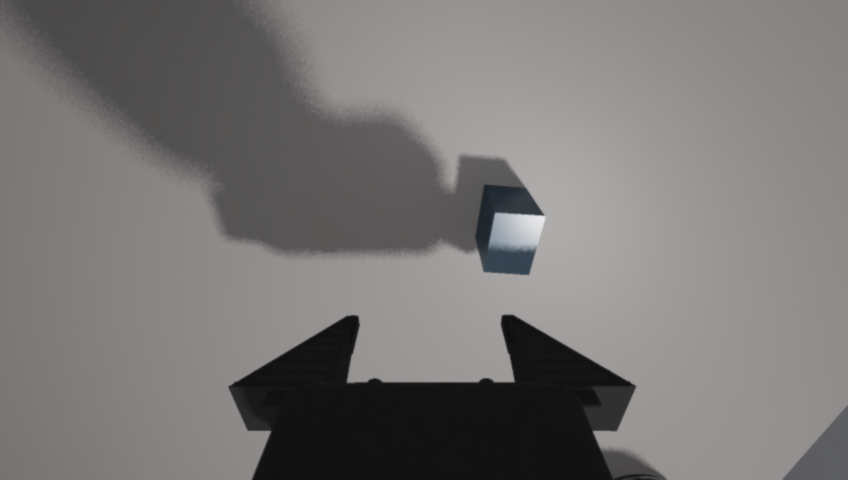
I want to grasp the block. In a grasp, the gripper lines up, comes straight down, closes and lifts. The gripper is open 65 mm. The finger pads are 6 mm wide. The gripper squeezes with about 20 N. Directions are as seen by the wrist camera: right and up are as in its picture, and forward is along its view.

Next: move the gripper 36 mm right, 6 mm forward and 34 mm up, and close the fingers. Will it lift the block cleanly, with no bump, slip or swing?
Yes.

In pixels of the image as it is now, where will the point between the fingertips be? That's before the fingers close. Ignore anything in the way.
(505, 246)

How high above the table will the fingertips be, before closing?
15 mm
